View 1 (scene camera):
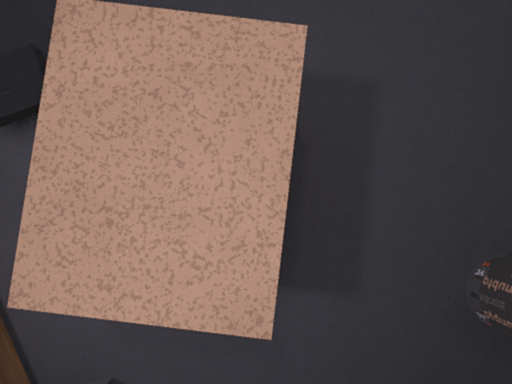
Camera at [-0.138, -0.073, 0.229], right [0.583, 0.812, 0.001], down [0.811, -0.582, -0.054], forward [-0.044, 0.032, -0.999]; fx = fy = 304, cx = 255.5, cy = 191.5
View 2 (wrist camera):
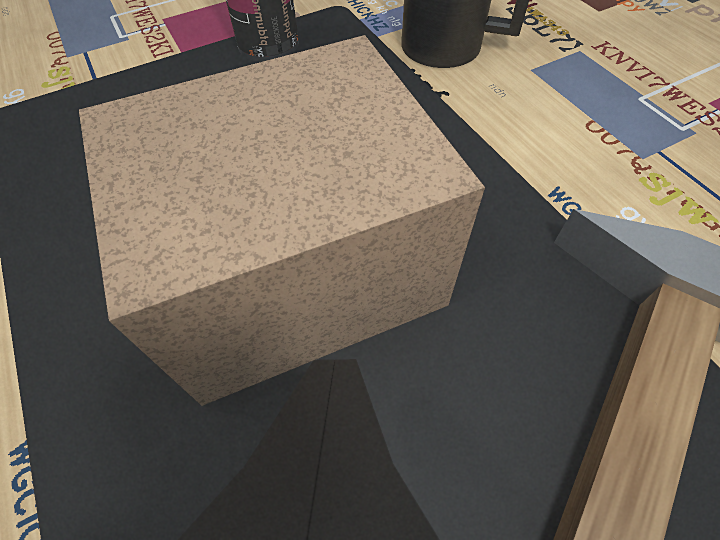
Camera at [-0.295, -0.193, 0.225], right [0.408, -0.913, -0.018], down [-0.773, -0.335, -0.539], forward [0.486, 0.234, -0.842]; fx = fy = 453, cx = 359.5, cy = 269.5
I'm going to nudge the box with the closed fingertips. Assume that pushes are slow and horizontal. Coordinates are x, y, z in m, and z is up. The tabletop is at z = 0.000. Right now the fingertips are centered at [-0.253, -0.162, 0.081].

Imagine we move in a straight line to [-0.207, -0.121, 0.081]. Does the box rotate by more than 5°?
No
